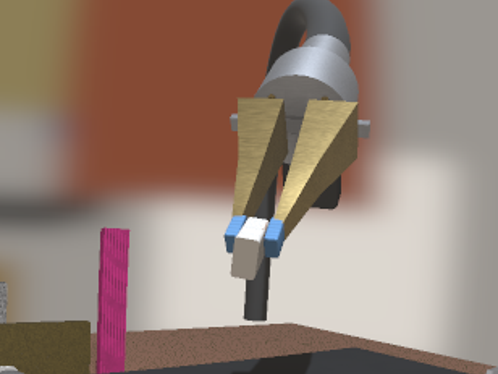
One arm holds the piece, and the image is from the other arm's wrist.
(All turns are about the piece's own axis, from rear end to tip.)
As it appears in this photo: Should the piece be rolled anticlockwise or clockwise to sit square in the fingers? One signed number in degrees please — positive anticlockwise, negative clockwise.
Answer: +6.5
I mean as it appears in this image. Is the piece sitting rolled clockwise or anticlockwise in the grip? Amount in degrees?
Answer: clockwise, 6.5°
